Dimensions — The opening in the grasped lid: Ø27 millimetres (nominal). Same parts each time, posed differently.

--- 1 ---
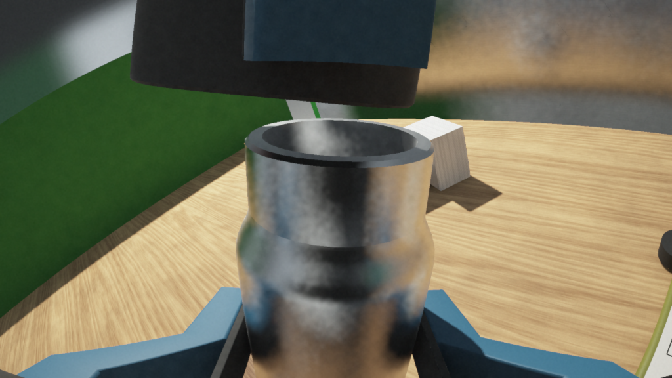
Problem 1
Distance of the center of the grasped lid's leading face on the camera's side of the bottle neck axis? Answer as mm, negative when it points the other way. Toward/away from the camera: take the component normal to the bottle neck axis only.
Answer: 5.9
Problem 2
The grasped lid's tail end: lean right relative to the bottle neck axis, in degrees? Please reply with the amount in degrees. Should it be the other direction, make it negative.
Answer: 6
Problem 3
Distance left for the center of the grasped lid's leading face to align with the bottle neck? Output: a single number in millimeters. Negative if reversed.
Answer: -8.5

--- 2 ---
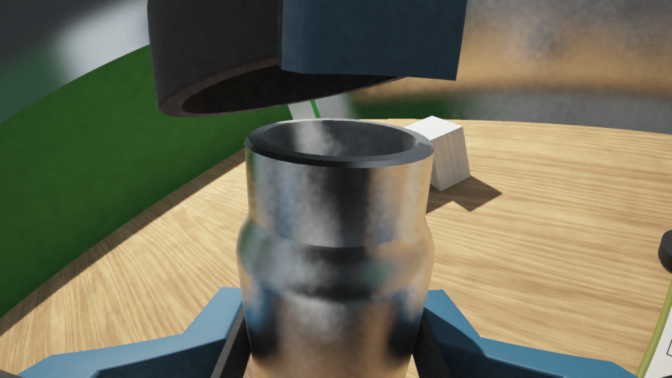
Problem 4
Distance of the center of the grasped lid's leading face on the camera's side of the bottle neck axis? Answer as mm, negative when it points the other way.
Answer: 6.1
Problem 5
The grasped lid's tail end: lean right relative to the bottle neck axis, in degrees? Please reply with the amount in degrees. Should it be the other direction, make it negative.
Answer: -12
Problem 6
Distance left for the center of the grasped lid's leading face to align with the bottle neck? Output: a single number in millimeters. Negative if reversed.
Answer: -5.0

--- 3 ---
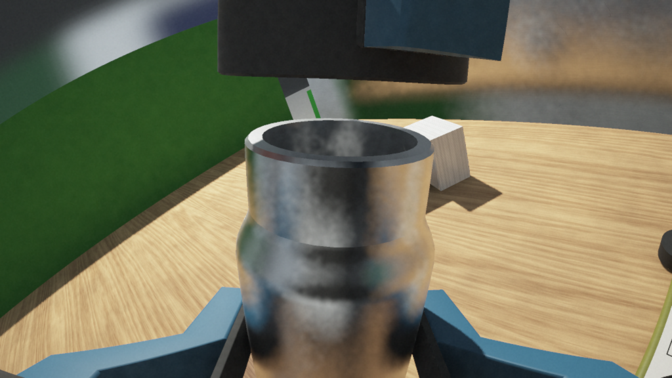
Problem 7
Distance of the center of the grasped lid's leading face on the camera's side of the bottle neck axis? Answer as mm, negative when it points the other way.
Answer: 0.0
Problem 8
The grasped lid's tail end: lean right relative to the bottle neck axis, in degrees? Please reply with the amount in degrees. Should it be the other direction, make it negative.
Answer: 0
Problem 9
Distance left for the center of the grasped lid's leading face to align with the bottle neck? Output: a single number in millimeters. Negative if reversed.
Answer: 0.0
